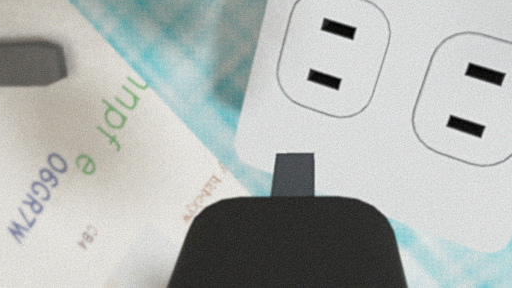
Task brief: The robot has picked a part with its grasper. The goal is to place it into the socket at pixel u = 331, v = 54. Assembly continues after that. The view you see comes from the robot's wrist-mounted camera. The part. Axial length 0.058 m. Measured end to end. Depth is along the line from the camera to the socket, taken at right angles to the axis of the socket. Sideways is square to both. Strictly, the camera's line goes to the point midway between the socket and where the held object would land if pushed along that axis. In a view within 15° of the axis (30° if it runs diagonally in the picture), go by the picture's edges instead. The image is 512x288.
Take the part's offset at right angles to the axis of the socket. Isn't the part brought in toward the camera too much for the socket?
No
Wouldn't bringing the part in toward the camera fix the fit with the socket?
Yes
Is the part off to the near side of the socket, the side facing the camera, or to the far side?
far
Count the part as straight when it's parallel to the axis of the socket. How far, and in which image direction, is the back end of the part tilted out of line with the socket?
13° to the right
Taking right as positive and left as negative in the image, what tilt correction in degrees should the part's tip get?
13°
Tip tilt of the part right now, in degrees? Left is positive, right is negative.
+13°
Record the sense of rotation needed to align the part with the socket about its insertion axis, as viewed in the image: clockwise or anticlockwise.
clockwise
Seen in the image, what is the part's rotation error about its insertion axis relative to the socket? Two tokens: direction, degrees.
anticlockwise 15
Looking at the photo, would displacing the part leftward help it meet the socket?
Yes
